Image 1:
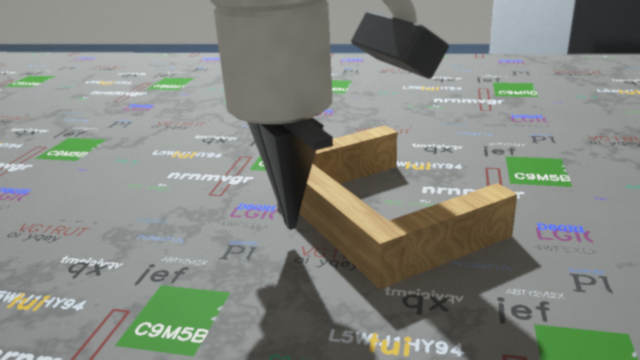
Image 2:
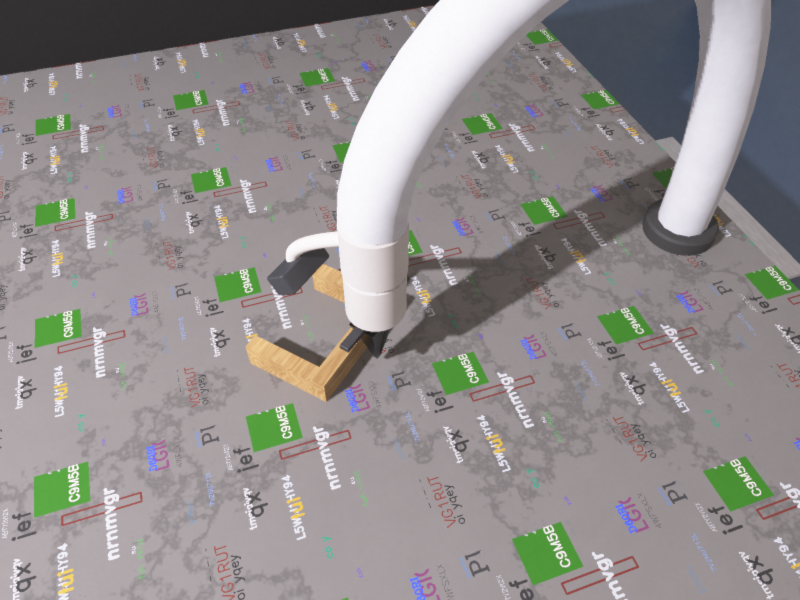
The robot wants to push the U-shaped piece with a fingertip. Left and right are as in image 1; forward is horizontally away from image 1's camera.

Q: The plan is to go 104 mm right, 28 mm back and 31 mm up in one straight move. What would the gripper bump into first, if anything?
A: The U-shaped piece
